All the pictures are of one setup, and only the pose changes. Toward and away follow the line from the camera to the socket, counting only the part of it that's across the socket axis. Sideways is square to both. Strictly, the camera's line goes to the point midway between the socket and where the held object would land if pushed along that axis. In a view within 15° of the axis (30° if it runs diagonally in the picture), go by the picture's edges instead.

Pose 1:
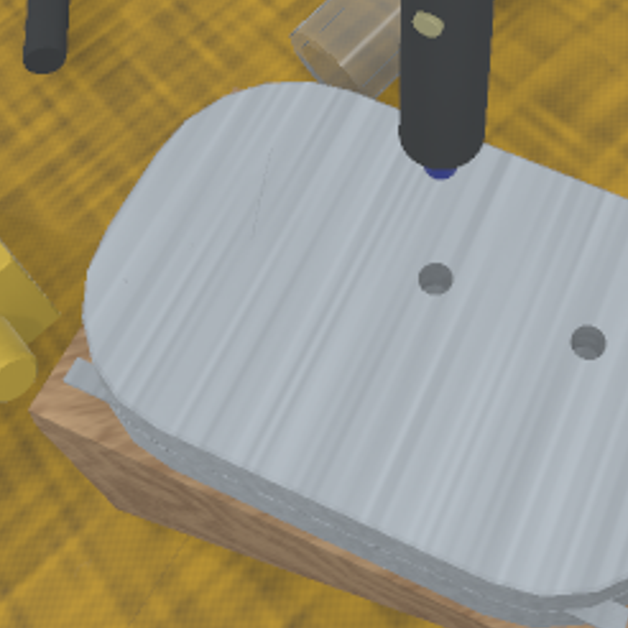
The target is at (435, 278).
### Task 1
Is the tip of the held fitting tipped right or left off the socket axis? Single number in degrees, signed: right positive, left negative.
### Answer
0
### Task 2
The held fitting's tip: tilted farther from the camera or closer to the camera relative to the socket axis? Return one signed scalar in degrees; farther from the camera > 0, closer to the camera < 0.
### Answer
0
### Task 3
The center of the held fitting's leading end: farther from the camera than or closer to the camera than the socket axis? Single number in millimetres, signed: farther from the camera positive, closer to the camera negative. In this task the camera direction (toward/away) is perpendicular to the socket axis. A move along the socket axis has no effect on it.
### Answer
0.0

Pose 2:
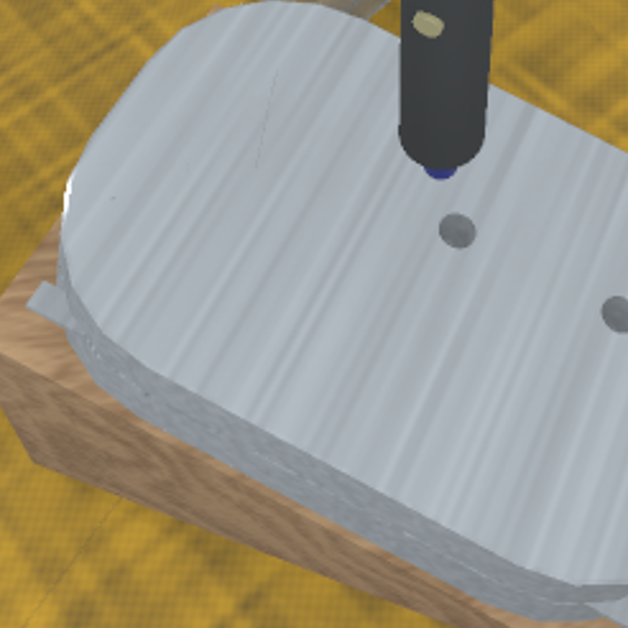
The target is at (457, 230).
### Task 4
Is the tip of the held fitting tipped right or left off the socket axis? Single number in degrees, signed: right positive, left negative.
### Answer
11
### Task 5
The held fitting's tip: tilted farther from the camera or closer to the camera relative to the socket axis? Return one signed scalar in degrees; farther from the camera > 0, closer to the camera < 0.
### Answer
5
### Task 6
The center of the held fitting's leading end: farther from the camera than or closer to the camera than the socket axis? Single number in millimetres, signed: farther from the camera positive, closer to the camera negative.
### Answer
1.8

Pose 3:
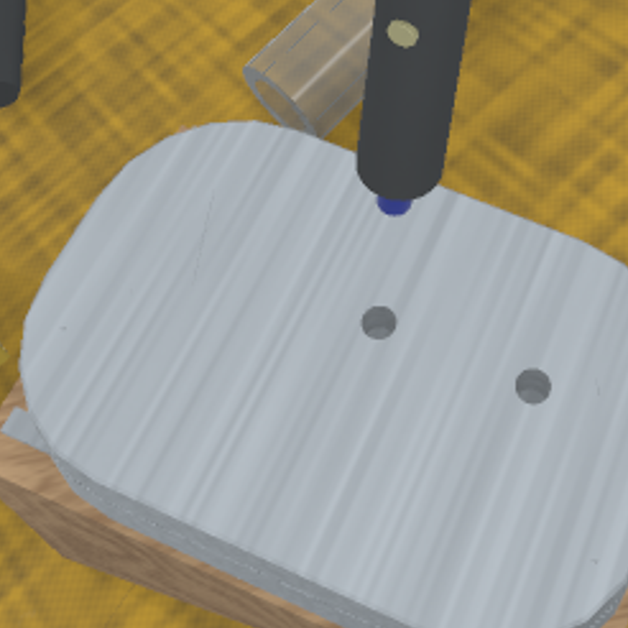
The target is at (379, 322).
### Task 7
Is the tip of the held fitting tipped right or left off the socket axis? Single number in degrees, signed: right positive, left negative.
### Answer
-5
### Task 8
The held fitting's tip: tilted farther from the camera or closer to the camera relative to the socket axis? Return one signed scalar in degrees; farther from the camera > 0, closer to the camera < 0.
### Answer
-5
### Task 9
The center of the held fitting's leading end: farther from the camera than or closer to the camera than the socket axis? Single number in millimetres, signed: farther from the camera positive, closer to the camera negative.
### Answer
-0.2

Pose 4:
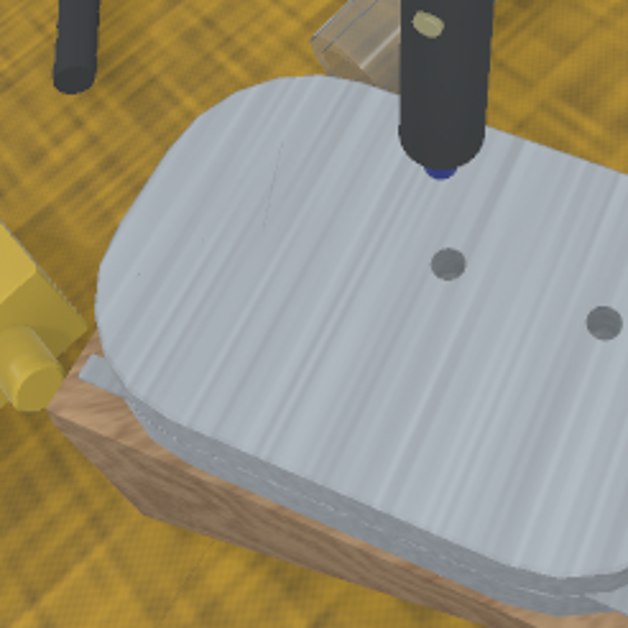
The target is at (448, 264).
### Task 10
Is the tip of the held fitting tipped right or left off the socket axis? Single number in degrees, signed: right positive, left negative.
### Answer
-3
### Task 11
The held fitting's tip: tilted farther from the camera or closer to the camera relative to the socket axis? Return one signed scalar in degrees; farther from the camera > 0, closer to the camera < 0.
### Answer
2
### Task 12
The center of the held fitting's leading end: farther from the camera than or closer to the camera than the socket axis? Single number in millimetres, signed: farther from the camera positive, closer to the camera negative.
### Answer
-1.2

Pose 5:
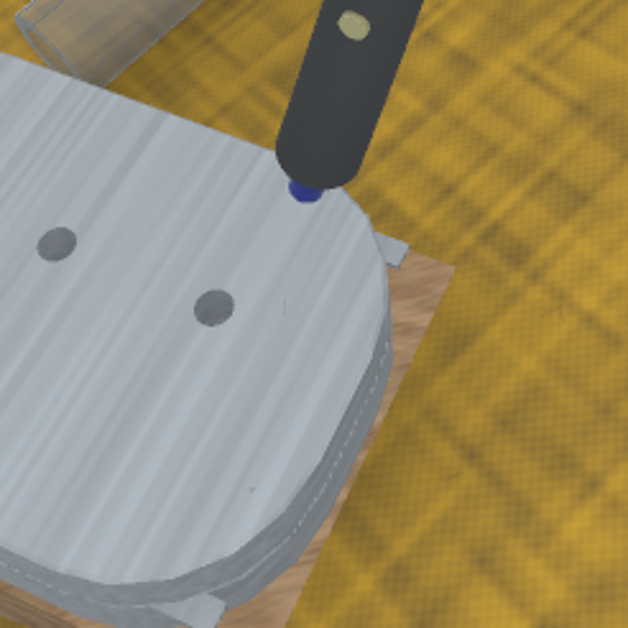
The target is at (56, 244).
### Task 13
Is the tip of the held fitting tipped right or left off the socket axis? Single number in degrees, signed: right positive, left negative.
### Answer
-16
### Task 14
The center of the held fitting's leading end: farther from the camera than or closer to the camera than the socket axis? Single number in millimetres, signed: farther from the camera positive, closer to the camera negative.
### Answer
-11.0

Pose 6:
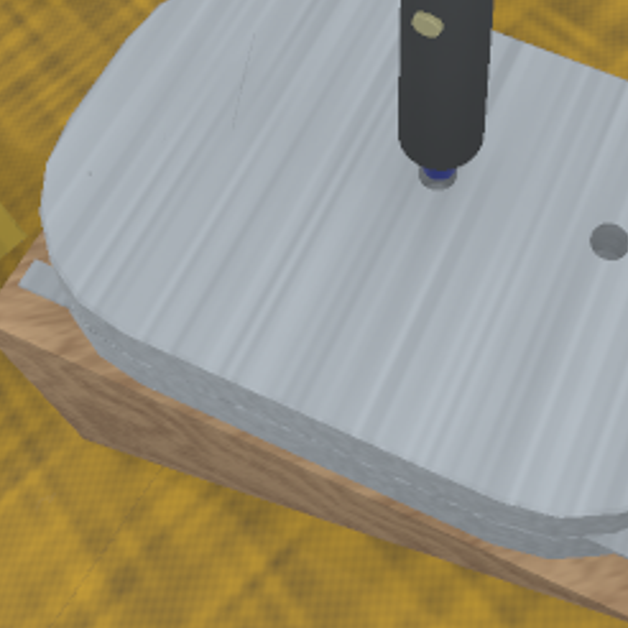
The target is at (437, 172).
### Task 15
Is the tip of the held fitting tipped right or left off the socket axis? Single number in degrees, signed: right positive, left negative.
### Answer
0
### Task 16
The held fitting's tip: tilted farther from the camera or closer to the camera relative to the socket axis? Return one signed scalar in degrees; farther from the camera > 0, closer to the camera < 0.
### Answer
0
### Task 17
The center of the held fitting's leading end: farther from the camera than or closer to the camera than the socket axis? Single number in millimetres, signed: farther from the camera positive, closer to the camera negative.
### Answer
0.0
